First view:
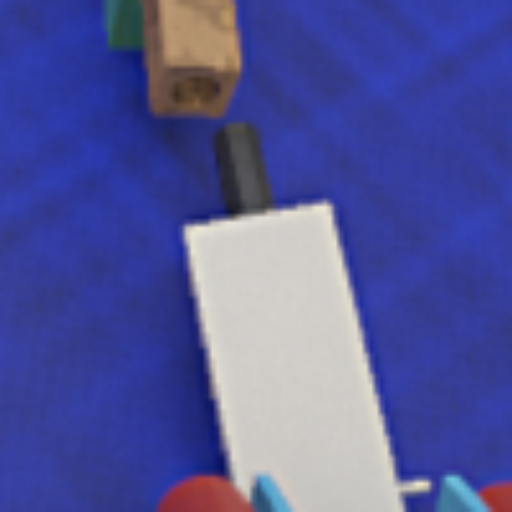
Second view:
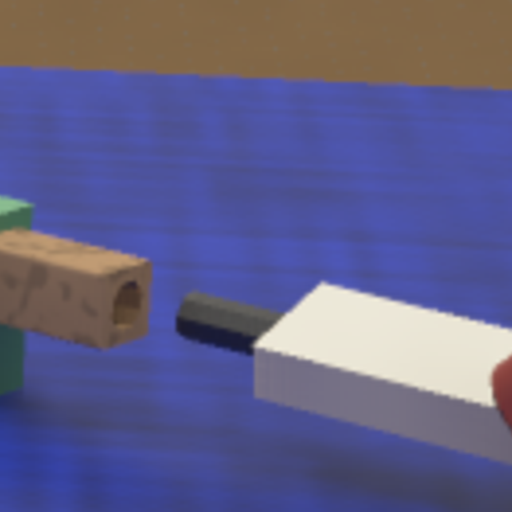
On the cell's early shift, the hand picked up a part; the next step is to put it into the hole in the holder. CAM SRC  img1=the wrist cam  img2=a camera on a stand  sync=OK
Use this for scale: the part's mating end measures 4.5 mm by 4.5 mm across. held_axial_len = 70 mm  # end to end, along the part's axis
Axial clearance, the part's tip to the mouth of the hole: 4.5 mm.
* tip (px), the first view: [233, 134]
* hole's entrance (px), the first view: [195, 92]
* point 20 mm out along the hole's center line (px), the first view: [211, 261]
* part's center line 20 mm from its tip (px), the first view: [272, 311]
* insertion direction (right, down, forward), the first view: [-0.01, -0.91, 0.40]
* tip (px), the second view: [187, 314]
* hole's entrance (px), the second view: [127, 305]
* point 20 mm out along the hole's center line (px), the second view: [298, 349]
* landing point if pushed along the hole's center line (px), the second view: [149, 304]
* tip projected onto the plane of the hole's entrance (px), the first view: [230, 98]
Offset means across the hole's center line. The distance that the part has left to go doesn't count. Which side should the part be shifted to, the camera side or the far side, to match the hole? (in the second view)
The camera side, 3.8 mm.
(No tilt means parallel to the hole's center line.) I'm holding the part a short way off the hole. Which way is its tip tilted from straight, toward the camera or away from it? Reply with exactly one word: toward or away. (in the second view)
toward
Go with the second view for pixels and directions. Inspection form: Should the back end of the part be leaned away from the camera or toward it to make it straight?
The back end should be leaned 7° toward the camera.
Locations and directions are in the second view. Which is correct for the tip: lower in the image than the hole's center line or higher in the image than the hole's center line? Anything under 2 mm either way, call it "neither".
neither
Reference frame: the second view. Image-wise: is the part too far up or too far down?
Too far up
